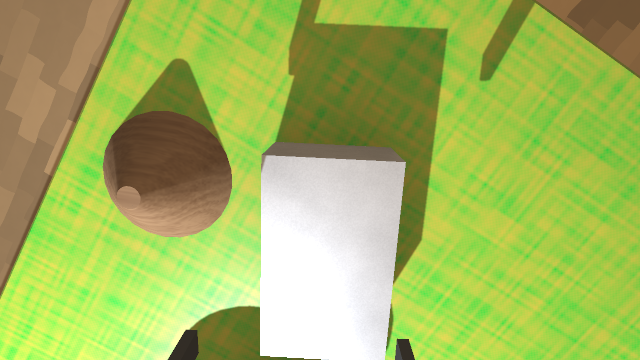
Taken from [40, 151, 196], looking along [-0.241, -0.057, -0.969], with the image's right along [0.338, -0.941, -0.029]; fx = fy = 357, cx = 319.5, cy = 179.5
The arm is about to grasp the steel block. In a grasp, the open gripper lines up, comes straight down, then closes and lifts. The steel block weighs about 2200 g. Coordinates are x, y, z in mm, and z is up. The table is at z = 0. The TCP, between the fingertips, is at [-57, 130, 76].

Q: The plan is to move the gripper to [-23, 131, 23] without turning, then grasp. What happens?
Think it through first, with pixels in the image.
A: Open fingertips: [249, 218] and [399, 223]
Their height above the table: 23 mm
Way in: clear.
The fingers overlap it by 18 mm from their tips.
Width at the pads: 63 mm
Once gripped, the pads press on it head-on.
Weight: about 2200 g
Center of mass: [327, 248], 16 mm horizontally from the middle of where it's gripped
That's more twist than the pads can resist.
Answer: It swings in the fingers, since they grip too far from its center of mass.

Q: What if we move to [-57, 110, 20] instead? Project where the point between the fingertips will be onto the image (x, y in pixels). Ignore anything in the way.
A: [340, 284]

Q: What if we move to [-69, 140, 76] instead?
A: [262, 359]
